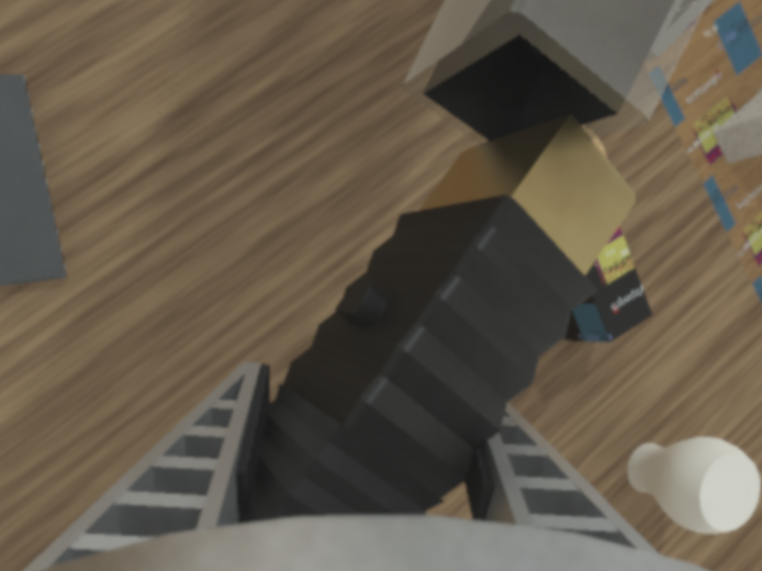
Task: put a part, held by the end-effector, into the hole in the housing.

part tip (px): (544, 168)
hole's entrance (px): (509, 102)
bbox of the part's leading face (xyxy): [468, 113, 635, 209]
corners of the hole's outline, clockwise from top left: (422, 93), (519, 34), (618, 114), (502, 150)
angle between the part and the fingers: 58°
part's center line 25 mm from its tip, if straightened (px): (477, 302)
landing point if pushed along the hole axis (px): (550, 157)
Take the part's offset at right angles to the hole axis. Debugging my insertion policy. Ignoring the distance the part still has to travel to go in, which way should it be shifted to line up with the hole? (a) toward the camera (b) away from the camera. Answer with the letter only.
a
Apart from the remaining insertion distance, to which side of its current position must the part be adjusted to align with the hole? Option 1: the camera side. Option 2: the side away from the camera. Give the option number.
1
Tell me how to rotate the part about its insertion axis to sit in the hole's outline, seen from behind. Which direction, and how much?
Counterclockwise, 3 degrees
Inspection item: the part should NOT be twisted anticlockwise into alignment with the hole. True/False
False
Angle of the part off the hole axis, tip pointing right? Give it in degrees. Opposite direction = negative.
9
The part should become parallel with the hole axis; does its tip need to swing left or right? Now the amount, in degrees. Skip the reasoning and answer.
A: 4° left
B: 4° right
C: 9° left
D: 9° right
C
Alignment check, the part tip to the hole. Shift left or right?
left
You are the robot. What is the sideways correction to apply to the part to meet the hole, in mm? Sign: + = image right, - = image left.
-9.6 mm
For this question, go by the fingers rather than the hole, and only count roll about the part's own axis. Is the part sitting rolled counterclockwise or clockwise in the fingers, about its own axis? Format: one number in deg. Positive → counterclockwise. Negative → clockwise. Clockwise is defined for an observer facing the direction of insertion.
-24
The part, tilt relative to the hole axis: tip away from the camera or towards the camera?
away
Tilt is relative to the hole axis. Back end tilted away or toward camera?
toward
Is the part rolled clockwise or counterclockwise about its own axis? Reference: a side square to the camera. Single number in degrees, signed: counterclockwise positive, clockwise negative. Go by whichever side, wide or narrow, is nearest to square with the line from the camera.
-27
